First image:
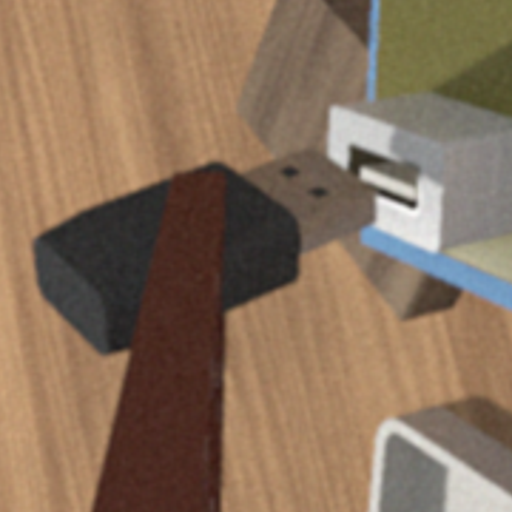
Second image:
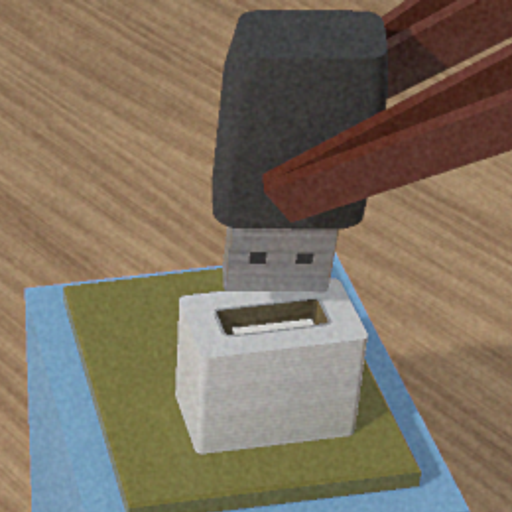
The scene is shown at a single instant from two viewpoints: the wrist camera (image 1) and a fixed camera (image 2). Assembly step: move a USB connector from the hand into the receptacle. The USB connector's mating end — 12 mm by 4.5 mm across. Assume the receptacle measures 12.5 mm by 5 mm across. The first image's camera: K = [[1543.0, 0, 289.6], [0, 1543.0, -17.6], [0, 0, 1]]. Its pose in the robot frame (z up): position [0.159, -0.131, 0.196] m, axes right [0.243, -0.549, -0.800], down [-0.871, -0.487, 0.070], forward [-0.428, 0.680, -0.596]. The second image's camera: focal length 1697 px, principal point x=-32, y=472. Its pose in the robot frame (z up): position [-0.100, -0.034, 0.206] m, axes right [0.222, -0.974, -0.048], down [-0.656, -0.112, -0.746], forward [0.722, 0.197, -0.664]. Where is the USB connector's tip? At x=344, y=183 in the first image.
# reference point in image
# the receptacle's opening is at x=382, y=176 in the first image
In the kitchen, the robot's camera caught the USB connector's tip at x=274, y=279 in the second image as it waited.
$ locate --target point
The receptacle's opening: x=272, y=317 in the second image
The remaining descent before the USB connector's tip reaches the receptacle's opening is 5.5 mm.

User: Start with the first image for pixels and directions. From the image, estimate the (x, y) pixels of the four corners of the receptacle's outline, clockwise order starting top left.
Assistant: x=348, y=142, x=419, y=169, x=417, y=212, x=347, y=183
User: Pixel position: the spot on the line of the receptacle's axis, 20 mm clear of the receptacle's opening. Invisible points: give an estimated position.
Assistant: x=239, y=203
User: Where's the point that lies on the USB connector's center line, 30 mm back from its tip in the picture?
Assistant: x=114, y=277
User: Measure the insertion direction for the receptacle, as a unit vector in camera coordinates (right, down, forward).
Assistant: [0.80, -0.07, 0.60]
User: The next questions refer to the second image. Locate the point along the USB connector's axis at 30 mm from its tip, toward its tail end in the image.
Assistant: x=305, y=75
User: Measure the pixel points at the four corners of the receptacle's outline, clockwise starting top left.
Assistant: x=215, y=310, x=317, y=298, x=329, y=323, x=225, y=335
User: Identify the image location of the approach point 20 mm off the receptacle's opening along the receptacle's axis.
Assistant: x=284, y=172
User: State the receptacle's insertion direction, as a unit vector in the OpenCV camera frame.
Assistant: [0.05, 0.75, 0.66]
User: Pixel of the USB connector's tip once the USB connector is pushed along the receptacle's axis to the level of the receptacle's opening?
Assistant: x=271, y=316
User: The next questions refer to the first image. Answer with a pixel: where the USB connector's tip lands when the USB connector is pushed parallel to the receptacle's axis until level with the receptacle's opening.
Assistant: x=381, y=176
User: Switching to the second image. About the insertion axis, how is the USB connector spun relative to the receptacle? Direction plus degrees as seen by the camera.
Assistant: CW 10.7°
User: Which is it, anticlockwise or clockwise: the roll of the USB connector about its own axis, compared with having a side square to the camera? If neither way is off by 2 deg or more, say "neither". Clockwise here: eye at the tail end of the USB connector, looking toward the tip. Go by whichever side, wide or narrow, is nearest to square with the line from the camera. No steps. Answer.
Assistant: Anticlockwise
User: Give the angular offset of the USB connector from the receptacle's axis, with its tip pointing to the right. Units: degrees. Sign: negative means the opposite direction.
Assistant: -2.6
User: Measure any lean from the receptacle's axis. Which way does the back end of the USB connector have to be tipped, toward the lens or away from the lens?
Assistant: Away from the lens
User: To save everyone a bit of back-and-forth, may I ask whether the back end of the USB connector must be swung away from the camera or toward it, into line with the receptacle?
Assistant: Away
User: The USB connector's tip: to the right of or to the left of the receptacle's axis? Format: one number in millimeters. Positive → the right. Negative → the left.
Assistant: -0.1
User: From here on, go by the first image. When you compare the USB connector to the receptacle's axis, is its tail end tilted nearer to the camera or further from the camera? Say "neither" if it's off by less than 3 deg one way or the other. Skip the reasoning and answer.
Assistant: Further
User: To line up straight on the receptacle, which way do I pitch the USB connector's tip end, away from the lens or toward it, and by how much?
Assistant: Away from the lens, 4.6°
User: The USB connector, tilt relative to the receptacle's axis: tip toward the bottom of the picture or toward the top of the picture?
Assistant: Up
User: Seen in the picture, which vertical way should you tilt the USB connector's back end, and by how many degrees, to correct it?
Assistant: Up, 9.6°
